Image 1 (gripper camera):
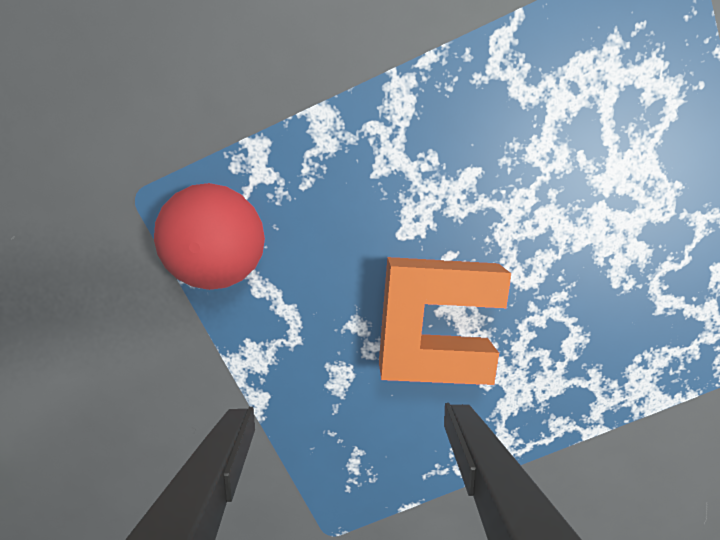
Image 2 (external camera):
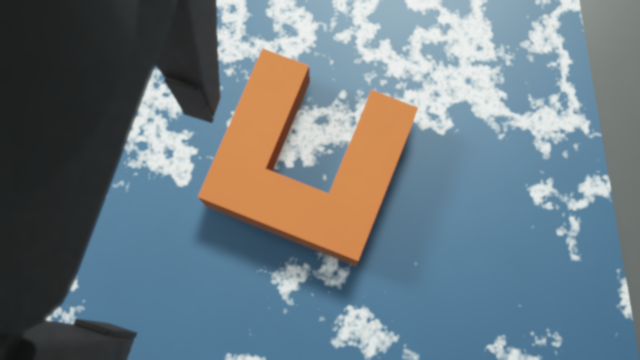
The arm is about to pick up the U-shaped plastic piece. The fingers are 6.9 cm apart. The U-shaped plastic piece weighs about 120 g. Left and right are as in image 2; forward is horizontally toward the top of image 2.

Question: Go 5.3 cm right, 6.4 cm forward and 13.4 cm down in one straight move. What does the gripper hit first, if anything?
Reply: Nothing
